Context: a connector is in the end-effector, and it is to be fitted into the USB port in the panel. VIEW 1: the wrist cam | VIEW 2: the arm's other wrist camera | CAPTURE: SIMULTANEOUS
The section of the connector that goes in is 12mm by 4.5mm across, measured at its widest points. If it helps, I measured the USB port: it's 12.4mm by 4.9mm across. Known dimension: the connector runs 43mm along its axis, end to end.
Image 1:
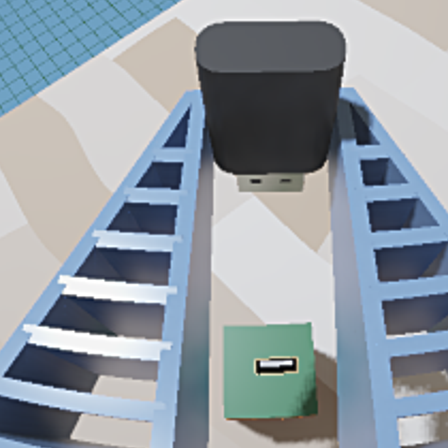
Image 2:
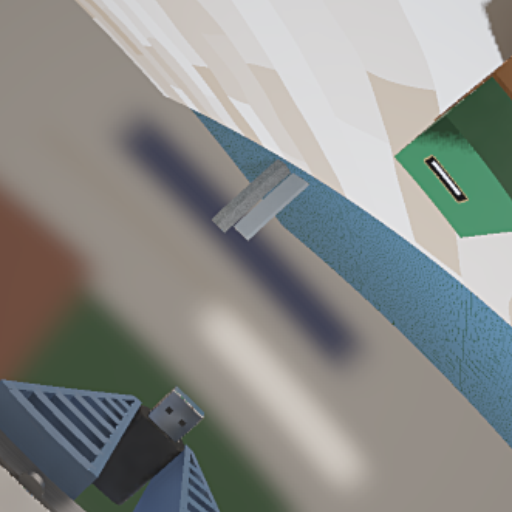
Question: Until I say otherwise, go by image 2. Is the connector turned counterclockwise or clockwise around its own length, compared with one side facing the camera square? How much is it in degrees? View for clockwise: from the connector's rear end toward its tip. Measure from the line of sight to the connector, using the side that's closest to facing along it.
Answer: Clockwise, 9°
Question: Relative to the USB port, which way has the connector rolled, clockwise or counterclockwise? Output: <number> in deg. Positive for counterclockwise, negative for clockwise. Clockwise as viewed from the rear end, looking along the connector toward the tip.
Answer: -2
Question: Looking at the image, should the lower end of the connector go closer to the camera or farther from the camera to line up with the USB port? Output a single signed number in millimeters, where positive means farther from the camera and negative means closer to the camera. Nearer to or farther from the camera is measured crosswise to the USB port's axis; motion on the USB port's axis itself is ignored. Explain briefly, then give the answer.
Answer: Tip at (189, 401), USB port at (446, 179)
Gap along the axis ≈ 86.3 mm
Pushed straight in, it lands at (407, 199)
Its miss has a component of 41.5 px farther from the camera
Scale that way ≈ 1.59 px/mm
Offset = 41.5 / 1.59 = 26.1 mm
Answer: -26.1
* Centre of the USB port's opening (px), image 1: (276, 365)
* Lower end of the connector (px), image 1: (270, 181)
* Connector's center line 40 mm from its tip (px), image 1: (270, 58)
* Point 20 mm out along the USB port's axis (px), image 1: (277, 359)
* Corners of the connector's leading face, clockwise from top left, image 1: (238, 171), (302, 170), (303, 192), (238, 193)
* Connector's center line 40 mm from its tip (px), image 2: (107, 479)
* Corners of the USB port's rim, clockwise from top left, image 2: (424, 160), (432, 155), (467, 199), (458, 202)
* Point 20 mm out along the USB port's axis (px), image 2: (387, 233)
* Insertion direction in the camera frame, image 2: [0.73, -0.67, -0.14]
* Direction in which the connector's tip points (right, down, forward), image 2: [0.73, -0.68, -0.11]
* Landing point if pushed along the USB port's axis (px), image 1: (270, 289)
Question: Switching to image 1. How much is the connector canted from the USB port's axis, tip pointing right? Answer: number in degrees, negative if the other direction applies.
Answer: 0
